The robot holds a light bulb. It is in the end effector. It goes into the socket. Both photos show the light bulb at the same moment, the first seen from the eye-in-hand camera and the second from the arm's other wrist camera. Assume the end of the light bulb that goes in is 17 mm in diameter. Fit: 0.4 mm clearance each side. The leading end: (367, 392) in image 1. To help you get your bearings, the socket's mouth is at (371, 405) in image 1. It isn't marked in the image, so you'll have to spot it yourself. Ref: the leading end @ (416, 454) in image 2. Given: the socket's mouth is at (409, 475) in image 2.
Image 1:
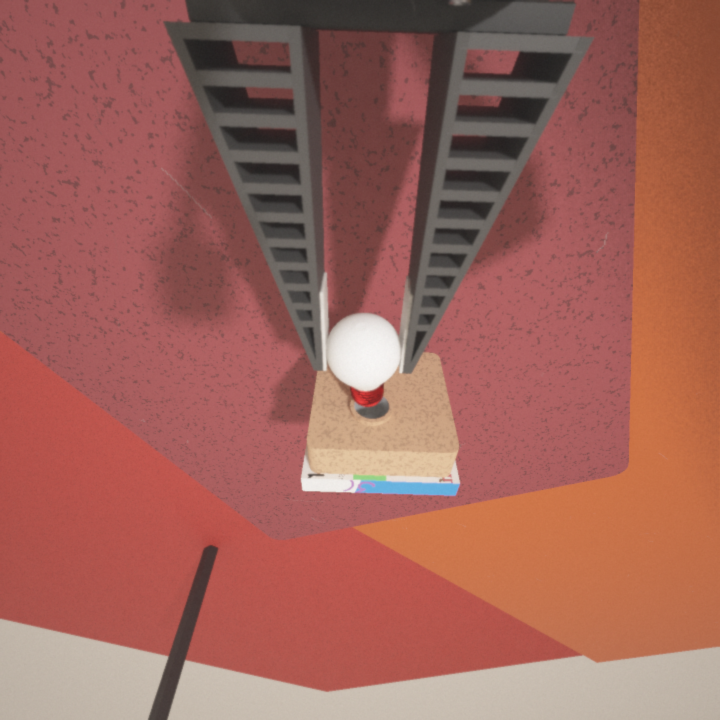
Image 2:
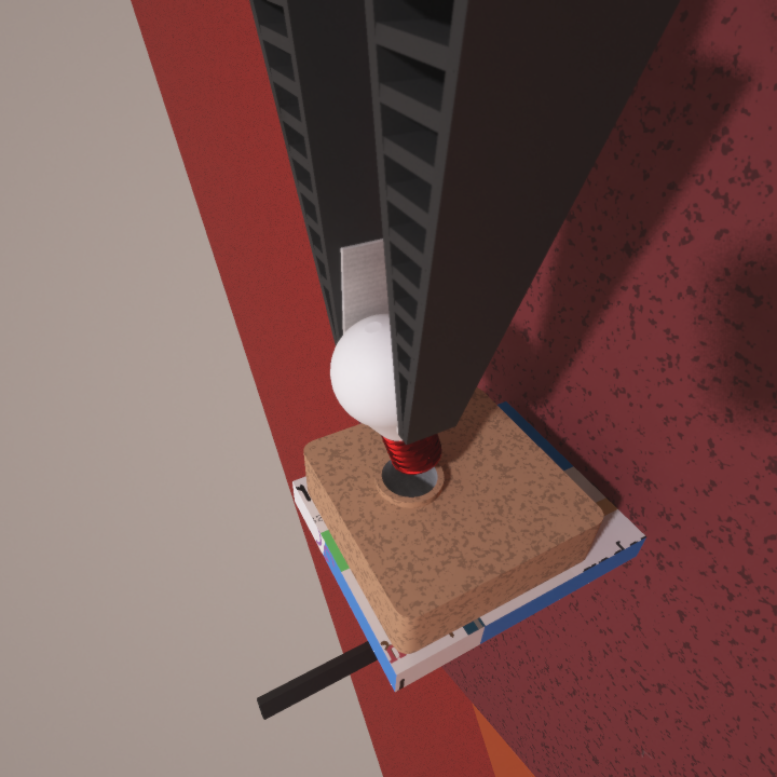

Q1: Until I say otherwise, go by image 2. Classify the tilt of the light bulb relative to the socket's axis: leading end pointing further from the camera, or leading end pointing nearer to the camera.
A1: Further
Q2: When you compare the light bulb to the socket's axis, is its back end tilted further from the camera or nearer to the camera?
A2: Nearer
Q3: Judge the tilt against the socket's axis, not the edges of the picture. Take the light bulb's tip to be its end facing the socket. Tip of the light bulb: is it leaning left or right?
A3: Right.
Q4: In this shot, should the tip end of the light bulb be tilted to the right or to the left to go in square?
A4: It should be tilted to the left.
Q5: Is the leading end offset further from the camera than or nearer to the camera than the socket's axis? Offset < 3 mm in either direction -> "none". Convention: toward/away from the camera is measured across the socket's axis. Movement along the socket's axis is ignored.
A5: Further
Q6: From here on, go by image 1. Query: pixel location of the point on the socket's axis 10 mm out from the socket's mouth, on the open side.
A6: (372, 391)
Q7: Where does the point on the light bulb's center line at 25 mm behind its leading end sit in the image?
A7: (365, 365)
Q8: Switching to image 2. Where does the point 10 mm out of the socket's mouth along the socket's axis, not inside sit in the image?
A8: (411, 453)
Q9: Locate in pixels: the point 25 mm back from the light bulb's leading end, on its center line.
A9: (398, 400)
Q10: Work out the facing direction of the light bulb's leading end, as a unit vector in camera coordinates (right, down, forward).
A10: [0.25, 0.70, 0.67]
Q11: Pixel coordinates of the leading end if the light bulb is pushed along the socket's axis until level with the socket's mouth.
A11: (415, 466)
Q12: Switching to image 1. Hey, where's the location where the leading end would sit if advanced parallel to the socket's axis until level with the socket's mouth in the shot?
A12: (367, 400)
